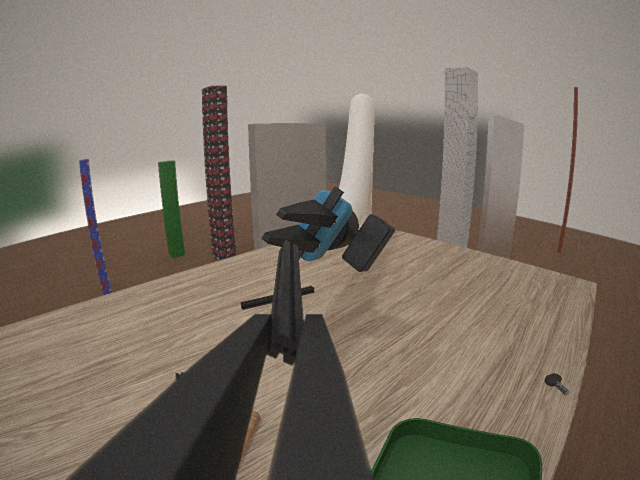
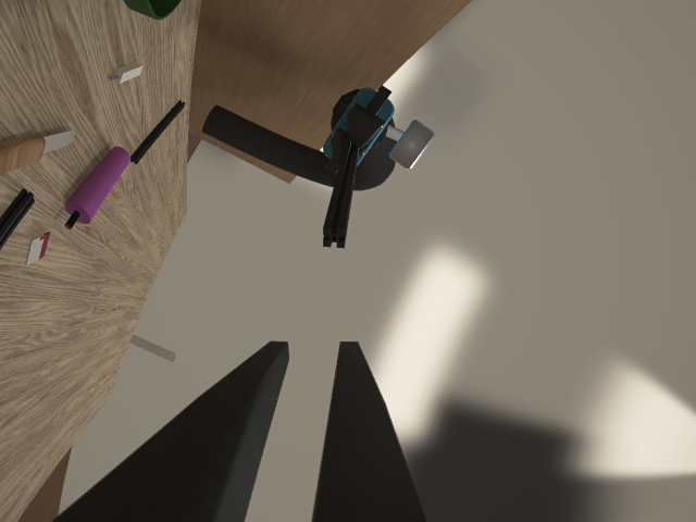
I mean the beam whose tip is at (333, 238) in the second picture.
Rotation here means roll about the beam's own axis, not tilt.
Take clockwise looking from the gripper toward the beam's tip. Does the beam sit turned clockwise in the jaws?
Yes
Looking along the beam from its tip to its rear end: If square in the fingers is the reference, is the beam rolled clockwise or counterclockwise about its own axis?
Counterclockwise
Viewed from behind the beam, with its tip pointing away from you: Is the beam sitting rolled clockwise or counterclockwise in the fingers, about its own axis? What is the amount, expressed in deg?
30° clockwise
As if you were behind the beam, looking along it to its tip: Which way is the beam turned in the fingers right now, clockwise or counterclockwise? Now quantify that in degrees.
30° clockwise
